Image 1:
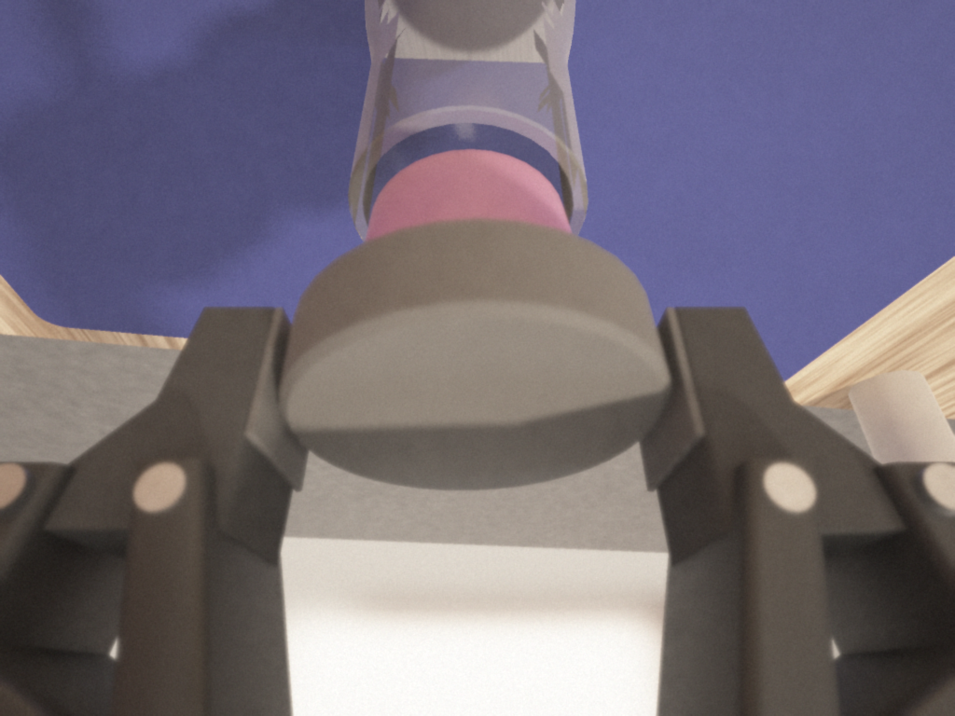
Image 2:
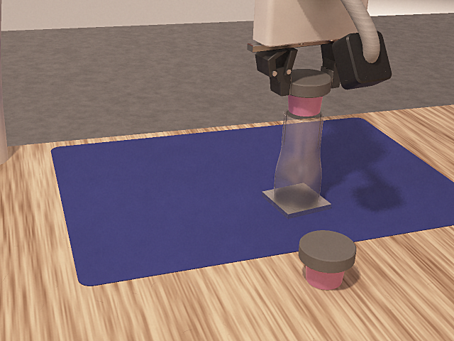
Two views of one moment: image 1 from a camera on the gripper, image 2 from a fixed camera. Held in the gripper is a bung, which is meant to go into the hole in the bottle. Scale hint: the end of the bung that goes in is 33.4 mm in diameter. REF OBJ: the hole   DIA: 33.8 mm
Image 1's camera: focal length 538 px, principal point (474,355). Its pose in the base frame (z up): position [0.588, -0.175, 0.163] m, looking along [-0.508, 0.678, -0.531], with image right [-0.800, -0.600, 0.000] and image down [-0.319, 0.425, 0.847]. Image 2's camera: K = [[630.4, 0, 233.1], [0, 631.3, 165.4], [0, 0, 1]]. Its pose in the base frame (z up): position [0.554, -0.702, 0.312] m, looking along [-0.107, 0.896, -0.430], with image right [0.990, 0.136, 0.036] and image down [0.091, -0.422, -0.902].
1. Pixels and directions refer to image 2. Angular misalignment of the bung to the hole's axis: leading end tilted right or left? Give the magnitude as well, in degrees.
1° right

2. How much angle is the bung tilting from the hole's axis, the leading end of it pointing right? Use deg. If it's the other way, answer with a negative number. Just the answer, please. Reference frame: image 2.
1

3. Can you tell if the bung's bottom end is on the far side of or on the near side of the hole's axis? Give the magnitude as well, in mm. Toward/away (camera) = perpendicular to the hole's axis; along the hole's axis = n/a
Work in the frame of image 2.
0.1 mm to the near side

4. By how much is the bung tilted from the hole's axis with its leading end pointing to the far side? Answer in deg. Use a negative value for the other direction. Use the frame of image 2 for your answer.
2

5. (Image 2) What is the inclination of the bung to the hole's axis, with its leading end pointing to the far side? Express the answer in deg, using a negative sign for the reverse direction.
2
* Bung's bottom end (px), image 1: (468,233)
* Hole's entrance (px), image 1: (468,216)
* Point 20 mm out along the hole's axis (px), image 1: (467,315)
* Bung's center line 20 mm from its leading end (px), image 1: (472,335)
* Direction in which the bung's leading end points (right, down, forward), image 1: [-0.04, -0.83, 0.55]
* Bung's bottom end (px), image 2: (304,110)
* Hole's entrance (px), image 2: (303,114)
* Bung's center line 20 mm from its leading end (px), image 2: (305,90)
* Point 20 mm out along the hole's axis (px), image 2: (305,94)
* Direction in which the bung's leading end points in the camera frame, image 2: [-0.02, 0.88, 0.47]
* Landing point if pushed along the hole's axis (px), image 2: (303,114)
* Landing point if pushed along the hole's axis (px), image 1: (468,215)

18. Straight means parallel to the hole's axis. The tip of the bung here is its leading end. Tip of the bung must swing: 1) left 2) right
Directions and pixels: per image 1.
2
